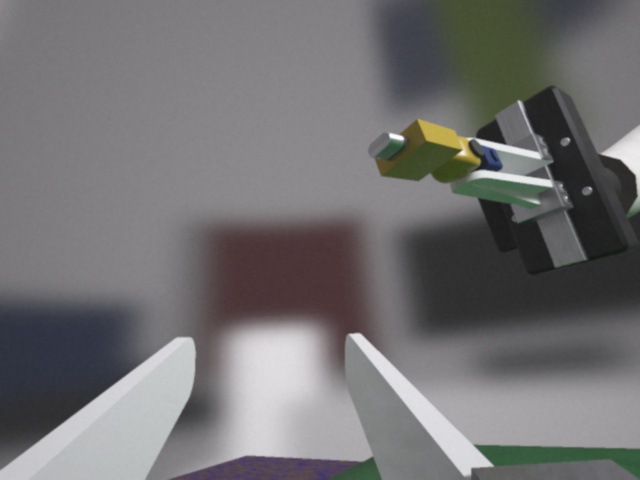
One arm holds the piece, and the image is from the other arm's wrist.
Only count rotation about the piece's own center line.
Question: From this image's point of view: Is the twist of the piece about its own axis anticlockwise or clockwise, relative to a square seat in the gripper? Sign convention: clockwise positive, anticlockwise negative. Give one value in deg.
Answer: -5

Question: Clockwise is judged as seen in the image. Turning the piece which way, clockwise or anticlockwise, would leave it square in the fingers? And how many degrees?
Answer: Clockwise, 5°
